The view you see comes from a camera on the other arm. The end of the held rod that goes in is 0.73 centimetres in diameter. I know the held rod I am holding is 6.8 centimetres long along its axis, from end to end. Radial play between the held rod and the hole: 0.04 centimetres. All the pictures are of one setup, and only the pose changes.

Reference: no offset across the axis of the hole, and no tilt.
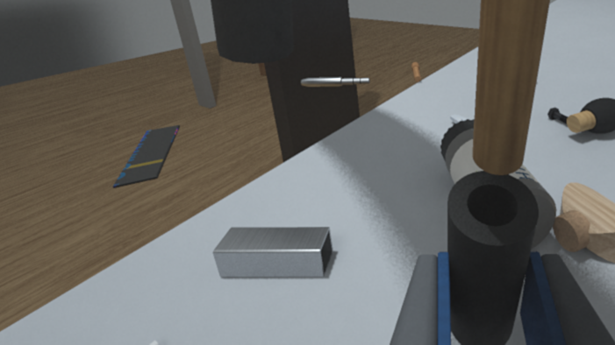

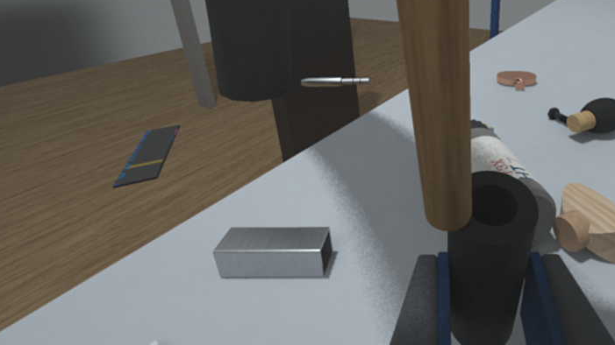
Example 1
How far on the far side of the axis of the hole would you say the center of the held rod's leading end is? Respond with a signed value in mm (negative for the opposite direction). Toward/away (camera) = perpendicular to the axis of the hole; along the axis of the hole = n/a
-3
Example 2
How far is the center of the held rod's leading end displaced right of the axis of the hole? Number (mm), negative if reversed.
-7
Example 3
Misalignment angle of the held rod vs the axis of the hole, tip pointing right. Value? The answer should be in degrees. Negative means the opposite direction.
3
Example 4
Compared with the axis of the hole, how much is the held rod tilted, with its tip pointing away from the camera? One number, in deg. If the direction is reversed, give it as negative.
1
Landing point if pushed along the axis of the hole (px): [448, 214]
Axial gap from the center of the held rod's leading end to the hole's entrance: 0 mm

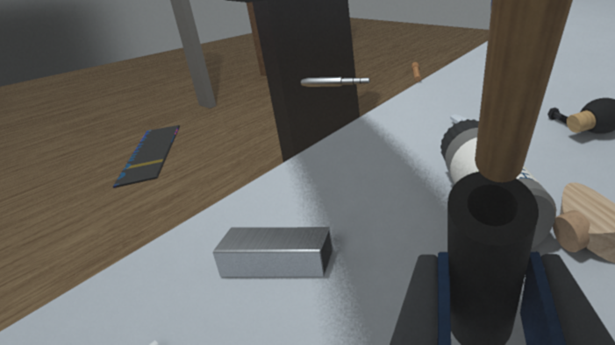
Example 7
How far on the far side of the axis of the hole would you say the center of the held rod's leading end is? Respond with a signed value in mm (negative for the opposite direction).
2
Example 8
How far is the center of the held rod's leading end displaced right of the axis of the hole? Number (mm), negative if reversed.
0
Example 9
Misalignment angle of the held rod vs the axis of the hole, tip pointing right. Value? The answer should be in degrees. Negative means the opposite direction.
-3
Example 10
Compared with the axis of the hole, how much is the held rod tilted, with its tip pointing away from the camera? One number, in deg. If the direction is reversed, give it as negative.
12
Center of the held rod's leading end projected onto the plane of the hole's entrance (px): [494, 196]
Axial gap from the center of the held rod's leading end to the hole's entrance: 8 mm

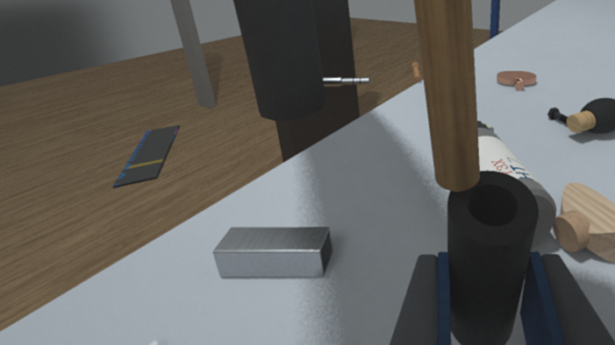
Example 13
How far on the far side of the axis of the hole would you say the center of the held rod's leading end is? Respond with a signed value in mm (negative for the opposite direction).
2
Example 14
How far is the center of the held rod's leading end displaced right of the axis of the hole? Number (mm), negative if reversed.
-6
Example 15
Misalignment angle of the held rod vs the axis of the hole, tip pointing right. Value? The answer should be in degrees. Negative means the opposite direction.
5
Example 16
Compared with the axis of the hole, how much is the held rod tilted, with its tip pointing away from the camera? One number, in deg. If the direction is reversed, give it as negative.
-7
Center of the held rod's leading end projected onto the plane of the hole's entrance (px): [457, 190]
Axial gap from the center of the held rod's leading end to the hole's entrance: 3 mm

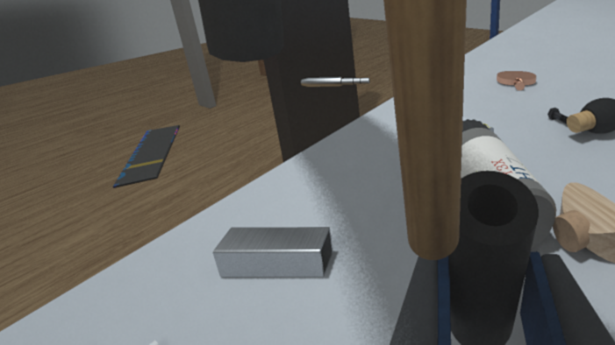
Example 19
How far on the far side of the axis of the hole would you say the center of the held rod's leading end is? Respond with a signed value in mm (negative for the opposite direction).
-8
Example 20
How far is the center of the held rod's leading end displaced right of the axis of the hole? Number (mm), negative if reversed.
-9
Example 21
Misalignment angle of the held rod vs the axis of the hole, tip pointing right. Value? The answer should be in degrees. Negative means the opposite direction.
0
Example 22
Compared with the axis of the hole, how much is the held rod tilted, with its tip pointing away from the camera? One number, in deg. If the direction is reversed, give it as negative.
0
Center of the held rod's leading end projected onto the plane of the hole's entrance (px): [433, 243]
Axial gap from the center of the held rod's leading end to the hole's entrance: 1 mm

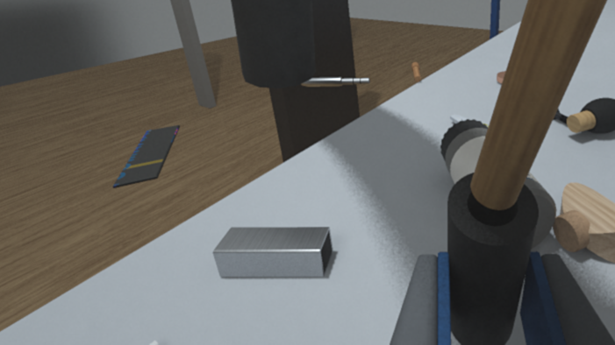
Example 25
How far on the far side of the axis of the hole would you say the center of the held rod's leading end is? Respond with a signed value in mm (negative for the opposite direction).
0
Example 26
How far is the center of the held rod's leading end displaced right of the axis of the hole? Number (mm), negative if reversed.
0
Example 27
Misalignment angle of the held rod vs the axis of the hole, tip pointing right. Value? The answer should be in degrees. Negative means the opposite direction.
-9
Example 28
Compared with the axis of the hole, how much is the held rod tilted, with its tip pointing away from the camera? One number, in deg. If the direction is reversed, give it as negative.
2
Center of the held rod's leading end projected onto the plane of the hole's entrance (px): [491, 204]
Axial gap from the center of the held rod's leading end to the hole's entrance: 3 mm

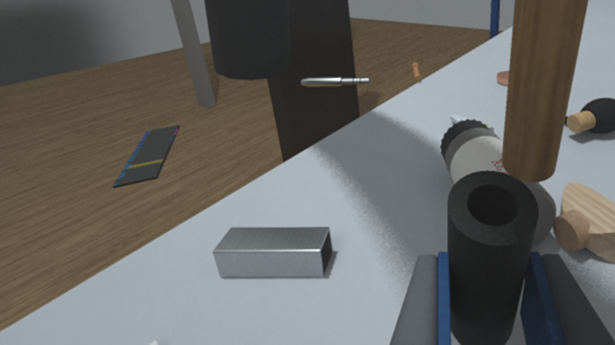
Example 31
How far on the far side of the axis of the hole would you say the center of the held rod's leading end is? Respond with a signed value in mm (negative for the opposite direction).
-1
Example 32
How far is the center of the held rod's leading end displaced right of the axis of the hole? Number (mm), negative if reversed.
4
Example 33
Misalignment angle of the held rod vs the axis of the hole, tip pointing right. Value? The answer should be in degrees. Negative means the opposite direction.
2
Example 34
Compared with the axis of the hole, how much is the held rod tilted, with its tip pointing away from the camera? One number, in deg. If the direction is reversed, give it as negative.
-2
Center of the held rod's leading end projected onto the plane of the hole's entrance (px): [519, 214]
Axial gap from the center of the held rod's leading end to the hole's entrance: 10 mm

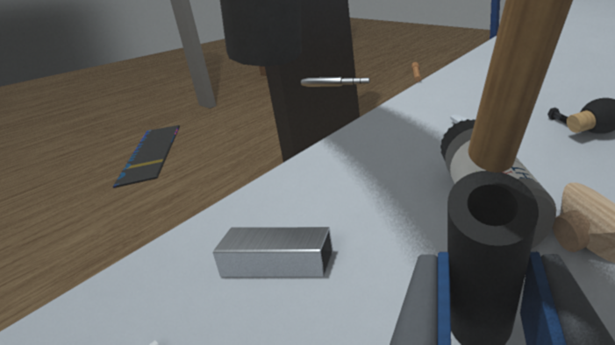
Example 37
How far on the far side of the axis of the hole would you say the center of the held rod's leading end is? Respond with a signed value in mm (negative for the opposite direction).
3
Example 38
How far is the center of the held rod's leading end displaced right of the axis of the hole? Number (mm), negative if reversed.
-1
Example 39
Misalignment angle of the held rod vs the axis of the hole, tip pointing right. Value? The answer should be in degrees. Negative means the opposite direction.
-8
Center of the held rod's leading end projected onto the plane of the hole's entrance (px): [487, 189]
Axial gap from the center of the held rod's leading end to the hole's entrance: 7 mm
